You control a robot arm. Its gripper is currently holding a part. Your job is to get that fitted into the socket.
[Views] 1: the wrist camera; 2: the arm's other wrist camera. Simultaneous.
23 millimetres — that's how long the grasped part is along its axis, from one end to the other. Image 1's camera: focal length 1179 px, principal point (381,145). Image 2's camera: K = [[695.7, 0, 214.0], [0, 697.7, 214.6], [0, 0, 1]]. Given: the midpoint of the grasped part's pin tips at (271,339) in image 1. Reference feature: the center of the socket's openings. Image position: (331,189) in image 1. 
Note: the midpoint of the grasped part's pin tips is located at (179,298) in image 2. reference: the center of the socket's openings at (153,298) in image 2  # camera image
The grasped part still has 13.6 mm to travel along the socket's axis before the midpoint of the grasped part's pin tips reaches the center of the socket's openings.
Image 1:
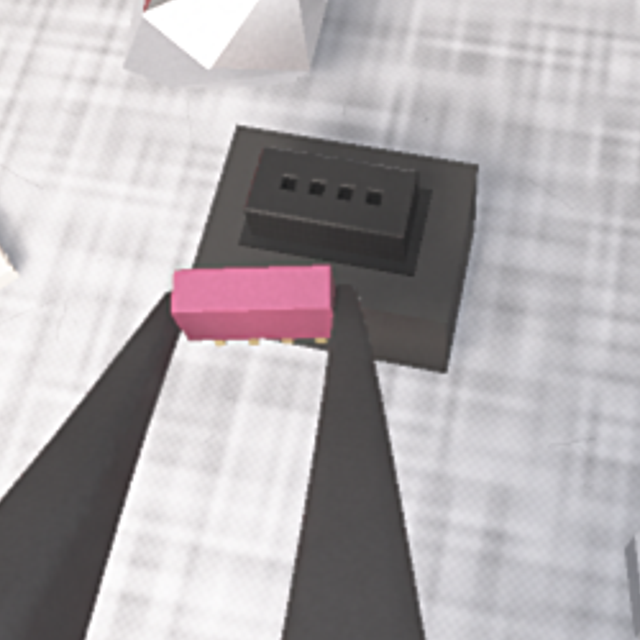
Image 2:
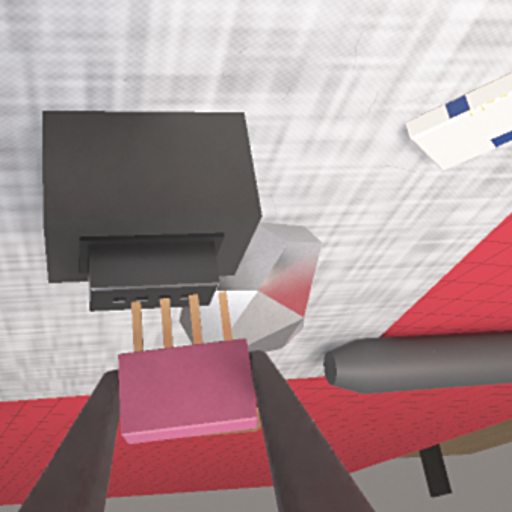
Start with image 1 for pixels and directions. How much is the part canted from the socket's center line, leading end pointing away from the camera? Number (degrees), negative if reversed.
2
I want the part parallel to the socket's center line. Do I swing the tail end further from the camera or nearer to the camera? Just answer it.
further
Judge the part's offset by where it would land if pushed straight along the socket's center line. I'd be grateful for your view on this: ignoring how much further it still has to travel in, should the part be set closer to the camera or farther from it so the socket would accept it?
farther
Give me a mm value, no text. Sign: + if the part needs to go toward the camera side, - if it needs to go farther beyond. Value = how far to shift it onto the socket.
-29.1
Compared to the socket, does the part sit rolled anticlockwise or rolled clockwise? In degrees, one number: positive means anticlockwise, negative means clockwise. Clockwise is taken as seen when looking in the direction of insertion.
13
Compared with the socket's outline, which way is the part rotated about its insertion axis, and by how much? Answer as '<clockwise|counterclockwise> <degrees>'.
counterclockwise 13
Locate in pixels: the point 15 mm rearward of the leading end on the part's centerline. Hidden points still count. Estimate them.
(258,307)
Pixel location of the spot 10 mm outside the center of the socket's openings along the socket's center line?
(326,162)
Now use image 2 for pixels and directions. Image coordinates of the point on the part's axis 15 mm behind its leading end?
(186,382)
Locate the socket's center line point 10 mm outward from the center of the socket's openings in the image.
(157,341)
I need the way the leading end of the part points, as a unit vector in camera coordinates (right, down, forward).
[-0.11, -0.86, 0.51]
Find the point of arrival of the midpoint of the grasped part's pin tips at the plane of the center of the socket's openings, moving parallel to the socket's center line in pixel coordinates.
(172,229)
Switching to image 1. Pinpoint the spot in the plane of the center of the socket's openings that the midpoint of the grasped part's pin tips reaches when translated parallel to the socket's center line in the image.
(282,368)
